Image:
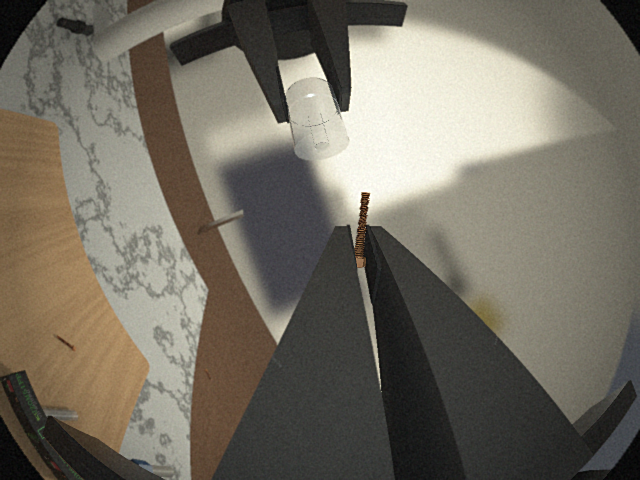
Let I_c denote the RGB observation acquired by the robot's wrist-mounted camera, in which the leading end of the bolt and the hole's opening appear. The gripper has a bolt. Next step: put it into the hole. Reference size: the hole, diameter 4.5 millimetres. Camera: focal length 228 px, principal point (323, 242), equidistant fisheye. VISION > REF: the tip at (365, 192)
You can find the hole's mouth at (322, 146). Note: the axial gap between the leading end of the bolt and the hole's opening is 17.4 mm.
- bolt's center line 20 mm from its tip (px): (357, 262)
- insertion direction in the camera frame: [-0.20, -0.97, 0.12]
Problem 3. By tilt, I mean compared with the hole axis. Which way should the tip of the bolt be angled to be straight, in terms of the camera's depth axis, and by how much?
Away from the camera, 12°
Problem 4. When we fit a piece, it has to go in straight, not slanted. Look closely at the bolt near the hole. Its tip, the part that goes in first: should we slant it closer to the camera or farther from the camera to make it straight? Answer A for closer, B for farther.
B
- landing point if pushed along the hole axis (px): (351, 140)
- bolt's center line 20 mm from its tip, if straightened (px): (382, 262)
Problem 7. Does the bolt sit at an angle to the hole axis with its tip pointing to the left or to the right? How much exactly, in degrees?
right, 20 degrees
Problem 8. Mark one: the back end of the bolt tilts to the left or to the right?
left
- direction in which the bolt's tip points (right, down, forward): [0.11, -0.99, -0.13]
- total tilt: 23 degrees
